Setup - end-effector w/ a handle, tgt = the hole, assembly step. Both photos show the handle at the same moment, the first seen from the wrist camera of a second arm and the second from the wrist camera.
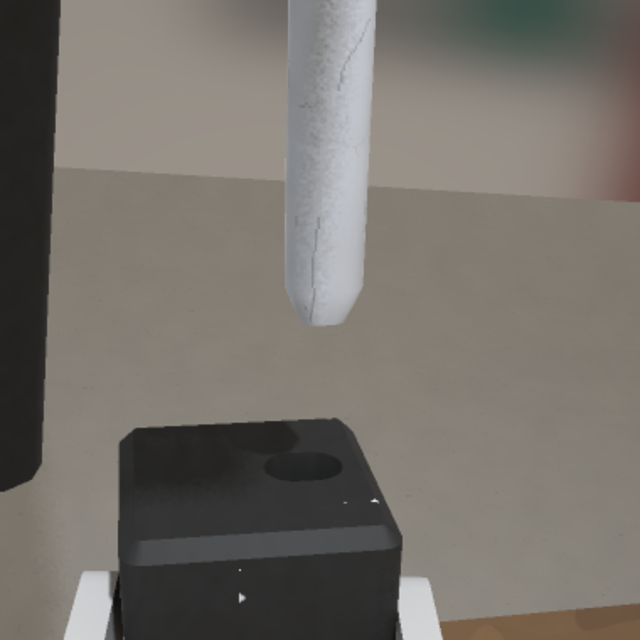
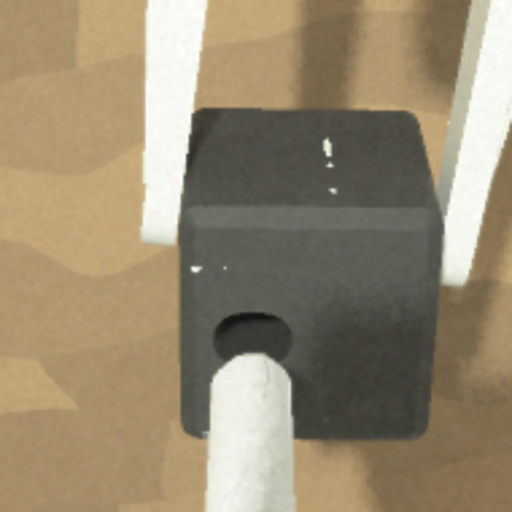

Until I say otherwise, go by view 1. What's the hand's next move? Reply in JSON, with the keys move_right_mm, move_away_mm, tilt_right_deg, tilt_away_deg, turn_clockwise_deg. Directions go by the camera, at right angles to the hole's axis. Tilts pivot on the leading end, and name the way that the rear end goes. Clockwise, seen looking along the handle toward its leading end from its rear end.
{"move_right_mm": -1.8, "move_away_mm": 8.4, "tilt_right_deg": 0, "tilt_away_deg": 0, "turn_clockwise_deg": 8}
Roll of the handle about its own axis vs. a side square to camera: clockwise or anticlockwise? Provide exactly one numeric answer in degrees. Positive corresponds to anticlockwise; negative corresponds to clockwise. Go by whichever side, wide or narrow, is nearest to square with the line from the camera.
19
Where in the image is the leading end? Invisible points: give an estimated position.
[322, 319]
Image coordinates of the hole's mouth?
[303, 466]
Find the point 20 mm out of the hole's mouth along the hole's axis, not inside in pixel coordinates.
[306, 318]
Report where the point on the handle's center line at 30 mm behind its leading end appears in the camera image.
[331, 35]
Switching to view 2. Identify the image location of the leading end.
[251, 369]
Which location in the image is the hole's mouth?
[252, 340]
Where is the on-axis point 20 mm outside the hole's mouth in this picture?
[253, 421]
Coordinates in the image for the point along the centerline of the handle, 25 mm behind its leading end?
[250, 492]
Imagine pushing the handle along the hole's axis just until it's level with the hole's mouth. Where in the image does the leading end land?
[250, 279]
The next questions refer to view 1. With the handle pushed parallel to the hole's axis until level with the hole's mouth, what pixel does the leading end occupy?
[317, 498]
